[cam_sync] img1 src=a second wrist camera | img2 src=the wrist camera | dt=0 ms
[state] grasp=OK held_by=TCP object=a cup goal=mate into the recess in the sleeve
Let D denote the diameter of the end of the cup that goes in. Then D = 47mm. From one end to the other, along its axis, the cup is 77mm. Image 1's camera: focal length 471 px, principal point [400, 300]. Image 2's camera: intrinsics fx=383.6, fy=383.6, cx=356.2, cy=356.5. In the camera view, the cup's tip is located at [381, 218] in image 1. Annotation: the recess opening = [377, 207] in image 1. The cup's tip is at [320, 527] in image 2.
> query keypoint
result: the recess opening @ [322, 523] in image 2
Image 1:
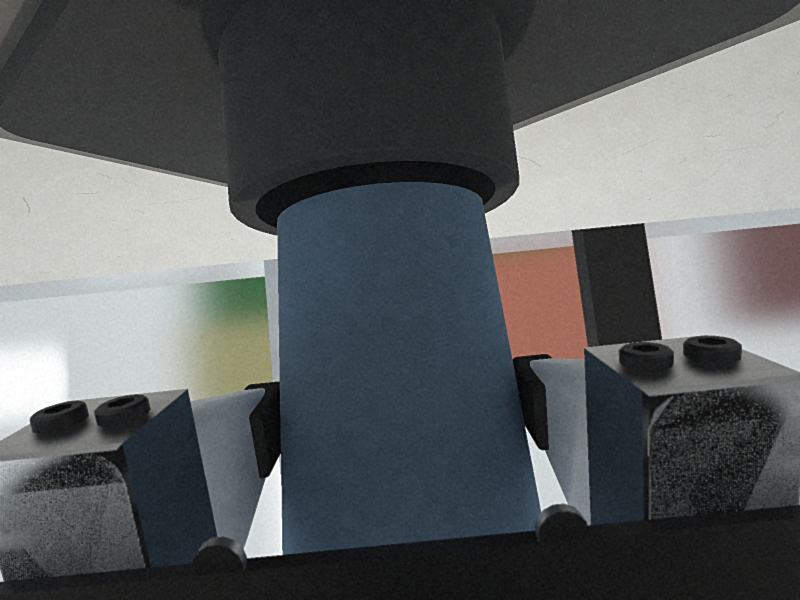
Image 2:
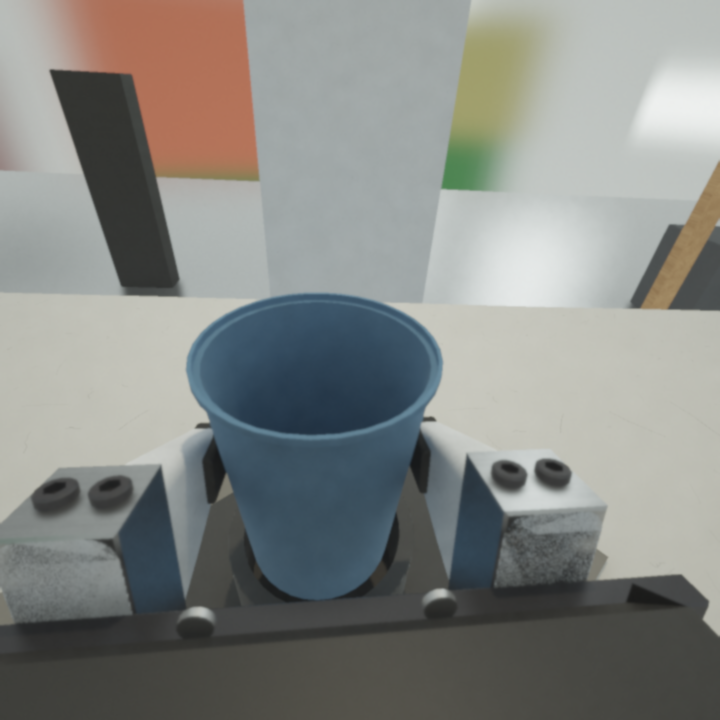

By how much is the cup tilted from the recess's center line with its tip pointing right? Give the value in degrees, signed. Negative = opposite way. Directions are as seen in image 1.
0
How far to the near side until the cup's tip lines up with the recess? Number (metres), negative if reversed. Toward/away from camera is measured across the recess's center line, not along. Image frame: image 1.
-0.0036
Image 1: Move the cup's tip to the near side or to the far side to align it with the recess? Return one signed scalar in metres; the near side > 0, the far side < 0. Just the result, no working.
-0.0036
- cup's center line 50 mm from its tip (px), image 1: [403, 436]
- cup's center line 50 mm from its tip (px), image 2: [319, 427]
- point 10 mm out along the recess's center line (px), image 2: [322, 507]
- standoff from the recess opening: 0.0036 m
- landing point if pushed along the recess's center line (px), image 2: [320, 533]
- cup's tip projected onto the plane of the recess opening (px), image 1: [379, 202]
